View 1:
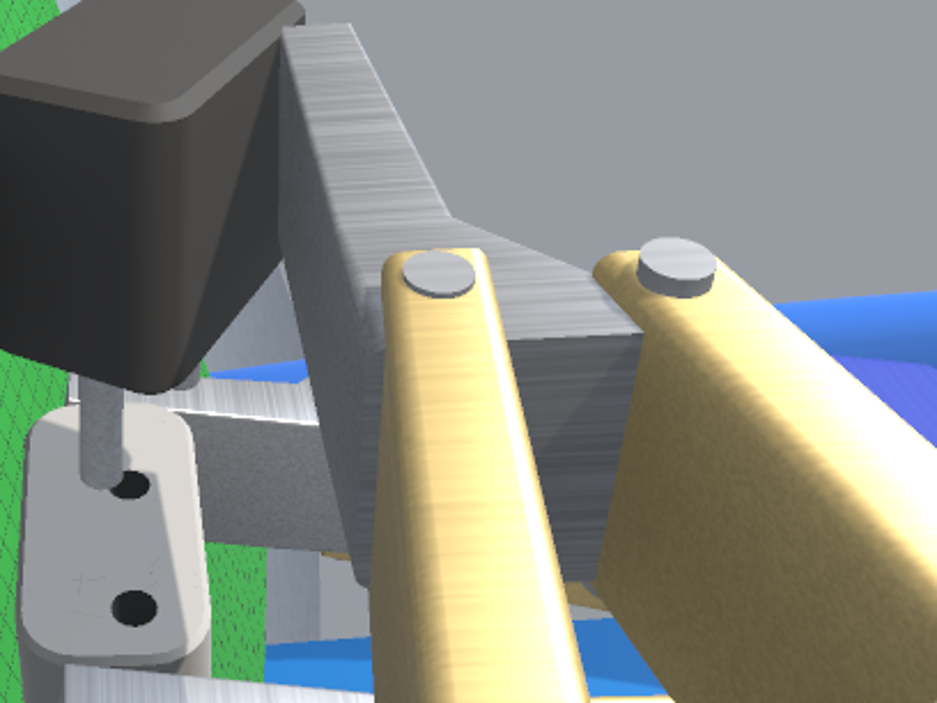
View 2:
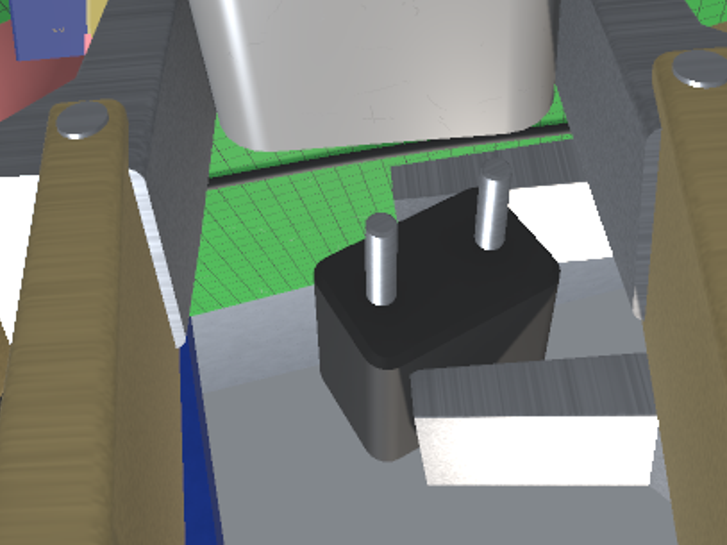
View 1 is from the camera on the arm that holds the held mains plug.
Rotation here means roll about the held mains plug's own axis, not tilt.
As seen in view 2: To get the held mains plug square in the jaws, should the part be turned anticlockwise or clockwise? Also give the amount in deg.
clockwise, 28°
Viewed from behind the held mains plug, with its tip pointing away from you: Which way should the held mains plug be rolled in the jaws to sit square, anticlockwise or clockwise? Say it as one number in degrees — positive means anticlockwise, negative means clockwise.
28
